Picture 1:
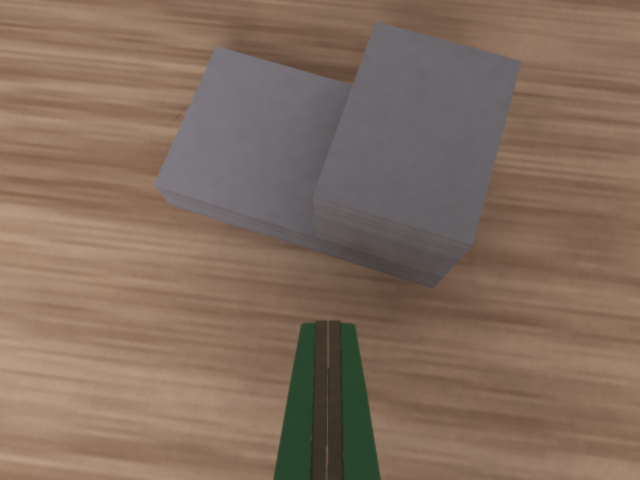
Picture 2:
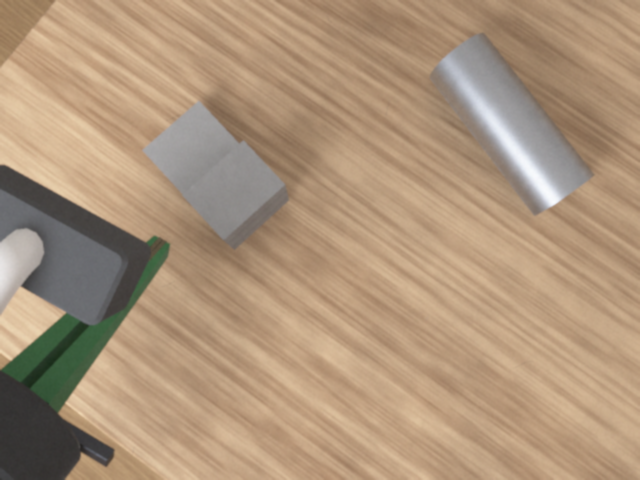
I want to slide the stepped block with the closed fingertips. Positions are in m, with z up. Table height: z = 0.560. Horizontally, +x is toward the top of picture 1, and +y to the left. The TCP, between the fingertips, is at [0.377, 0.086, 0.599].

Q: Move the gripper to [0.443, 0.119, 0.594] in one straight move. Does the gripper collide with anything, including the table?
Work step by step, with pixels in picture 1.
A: Path of the gripper's tip: [327, 337] to [194, 78]
Height above the table: 0.039 m to 0.034 m
Nothing is in the way.
Answer: No

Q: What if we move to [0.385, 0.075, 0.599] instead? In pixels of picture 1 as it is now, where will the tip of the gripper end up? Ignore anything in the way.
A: [375, 303]
